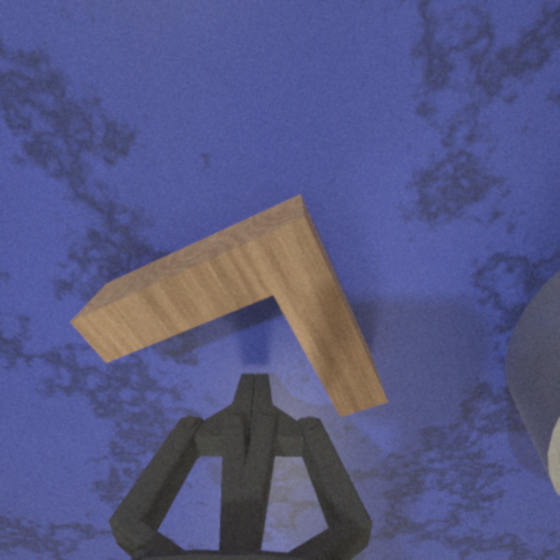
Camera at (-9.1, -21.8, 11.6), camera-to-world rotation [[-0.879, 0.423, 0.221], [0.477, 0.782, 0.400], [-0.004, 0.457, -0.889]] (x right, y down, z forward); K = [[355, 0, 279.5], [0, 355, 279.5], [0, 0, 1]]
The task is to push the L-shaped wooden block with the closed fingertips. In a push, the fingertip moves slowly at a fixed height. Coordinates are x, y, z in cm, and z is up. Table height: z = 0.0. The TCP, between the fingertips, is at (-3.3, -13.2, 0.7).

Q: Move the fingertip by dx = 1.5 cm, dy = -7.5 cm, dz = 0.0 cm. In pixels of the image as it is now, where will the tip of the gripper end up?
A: (101, 249)

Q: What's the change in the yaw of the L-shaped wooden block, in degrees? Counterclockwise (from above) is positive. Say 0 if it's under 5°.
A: -33

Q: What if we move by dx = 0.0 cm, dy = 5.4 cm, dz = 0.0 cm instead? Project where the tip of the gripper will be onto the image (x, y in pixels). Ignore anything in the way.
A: (313, 459)

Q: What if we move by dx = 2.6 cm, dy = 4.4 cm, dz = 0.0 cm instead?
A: (254, 464)

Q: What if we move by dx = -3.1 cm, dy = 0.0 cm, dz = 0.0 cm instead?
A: (324, 354)
